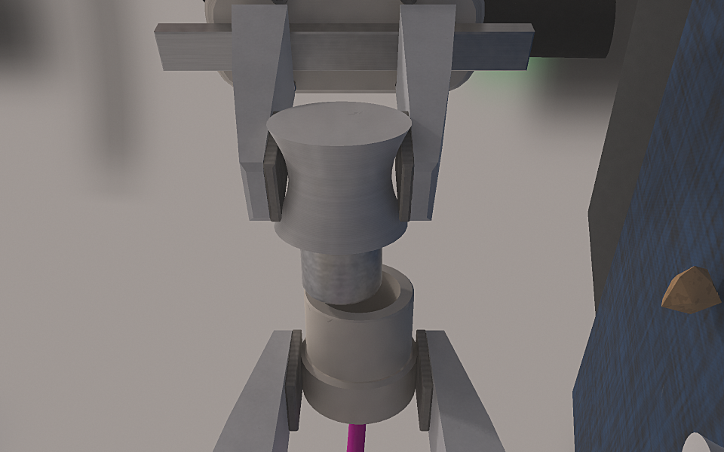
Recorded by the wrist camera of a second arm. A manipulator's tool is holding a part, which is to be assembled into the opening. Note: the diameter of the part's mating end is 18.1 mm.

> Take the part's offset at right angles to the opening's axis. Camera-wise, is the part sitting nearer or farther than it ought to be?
nearer
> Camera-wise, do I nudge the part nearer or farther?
farther
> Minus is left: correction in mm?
4 mm
